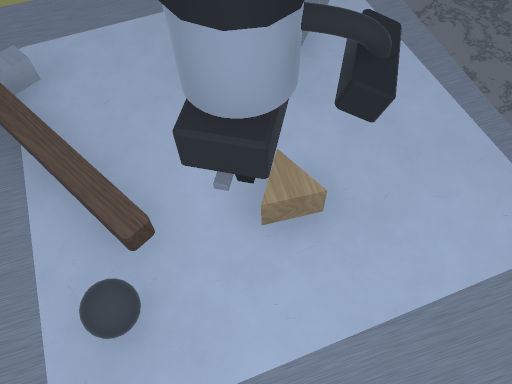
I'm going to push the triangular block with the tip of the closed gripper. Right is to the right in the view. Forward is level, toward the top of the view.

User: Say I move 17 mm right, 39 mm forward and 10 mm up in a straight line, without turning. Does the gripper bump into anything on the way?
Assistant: No
